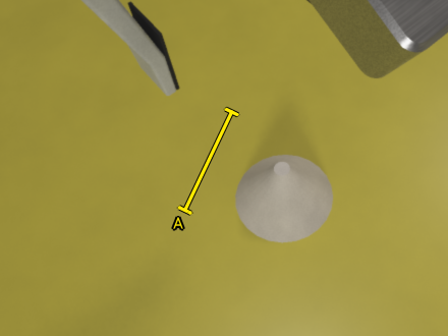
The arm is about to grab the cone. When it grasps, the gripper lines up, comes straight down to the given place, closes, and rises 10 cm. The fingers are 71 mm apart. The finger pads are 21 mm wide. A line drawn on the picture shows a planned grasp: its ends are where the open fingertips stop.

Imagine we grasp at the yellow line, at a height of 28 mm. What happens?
The fingers miss it, and close on air.
